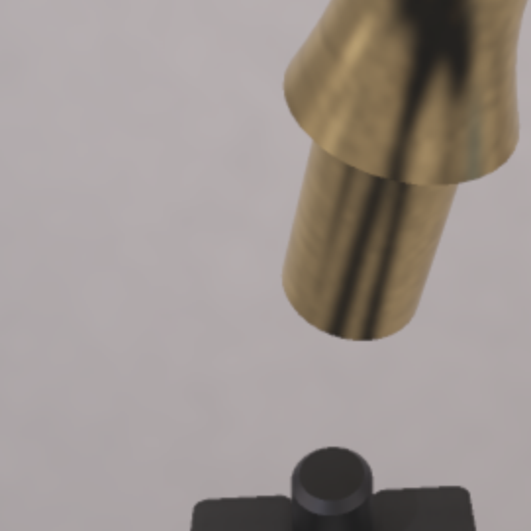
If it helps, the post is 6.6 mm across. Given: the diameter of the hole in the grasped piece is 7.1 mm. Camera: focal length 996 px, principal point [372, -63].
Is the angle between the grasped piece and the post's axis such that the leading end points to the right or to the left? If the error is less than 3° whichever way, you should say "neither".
Left
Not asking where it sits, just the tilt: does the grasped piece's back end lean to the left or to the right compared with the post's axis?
Right
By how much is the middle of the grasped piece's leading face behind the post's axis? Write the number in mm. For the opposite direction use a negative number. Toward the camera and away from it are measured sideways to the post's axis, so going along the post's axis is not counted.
6
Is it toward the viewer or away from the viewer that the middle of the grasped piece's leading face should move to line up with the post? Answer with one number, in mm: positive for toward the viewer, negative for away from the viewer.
6
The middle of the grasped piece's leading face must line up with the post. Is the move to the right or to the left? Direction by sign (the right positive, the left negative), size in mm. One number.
-2
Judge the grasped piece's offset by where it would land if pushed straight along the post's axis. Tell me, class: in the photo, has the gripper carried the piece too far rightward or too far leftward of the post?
It has carried it too far rightward.
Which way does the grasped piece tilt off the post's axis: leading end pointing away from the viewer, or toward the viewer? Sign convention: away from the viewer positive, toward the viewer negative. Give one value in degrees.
10.2
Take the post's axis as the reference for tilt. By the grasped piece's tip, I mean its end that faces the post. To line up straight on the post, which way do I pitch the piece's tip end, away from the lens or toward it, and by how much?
Toward the lens, 10.2°
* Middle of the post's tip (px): [331, 473]
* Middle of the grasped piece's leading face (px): [350, 284]
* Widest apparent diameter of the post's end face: 65 px
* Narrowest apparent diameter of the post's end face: 53 px
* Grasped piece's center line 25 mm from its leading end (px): [421, 34]
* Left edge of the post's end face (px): [299, 474]
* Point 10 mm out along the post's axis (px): [329, 372]
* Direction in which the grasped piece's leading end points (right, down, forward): [-0.21, 0.86, 0.46]
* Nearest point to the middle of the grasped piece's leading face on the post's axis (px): [328, 334]
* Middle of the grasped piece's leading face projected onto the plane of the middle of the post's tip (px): [352, 416]
